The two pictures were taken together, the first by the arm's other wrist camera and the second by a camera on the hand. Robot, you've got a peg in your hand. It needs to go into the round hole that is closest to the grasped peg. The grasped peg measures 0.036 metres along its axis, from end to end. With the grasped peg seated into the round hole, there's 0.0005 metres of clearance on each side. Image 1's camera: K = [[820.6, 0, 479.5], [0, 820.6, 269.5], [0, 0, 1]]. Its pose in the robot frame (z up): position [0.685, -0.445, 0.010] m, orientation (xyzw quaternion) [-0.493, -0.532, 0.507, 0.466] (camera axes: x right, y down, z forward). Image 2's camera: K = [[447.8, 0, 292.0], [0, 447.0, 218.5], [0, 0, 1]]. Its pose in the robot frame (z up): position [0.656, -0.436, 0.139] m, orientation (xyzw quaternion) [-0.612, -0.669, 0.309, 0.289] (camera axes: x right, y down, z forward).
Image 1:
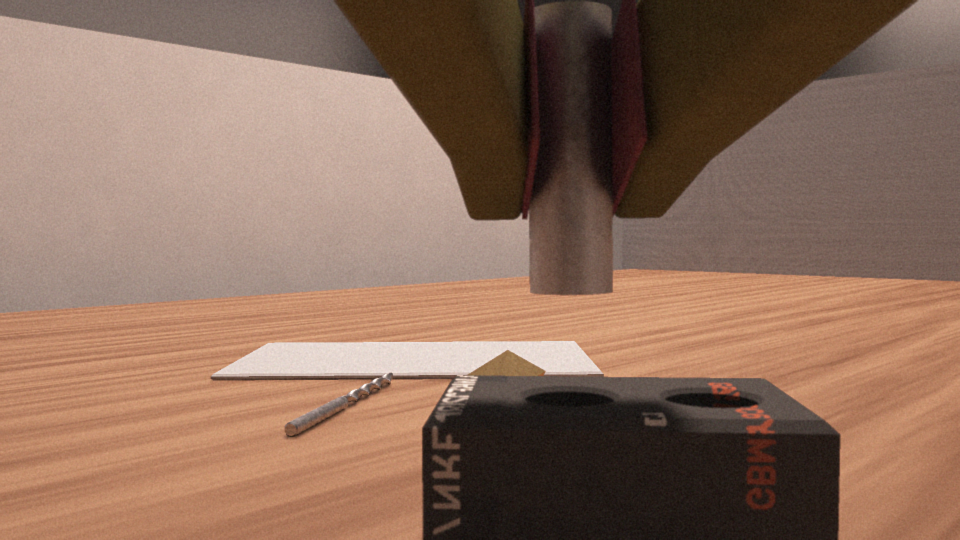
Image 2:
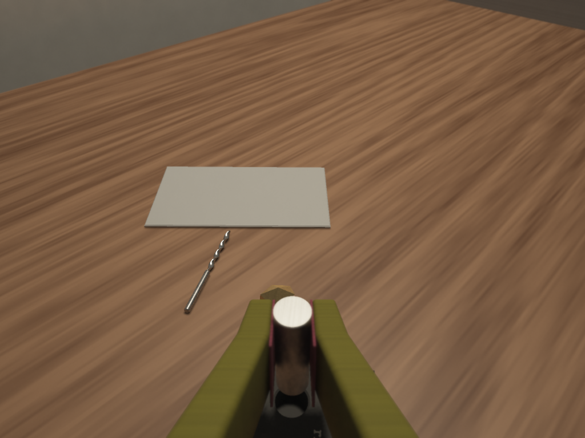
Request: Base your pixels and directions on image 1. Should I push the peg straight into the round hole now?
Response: Yes. It's lined up and straight, so push it straight in.
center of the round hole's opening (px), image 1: (569, 395)
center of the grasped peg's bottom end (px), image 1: (571, 292)
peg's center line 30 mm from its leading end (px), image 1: (569, 63)
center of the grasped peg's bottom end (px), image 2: (292, 380)
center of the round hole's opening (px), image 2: (291, 400)
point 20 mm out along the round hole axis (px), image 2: (292, 369)
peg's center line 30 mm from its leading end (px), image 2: (292, 325)
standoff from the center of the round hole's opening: 13.9 mm
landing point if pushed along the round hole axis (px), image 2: (292, 401)
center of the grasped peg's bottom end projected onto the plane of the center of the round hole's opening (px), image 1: (571, 395)
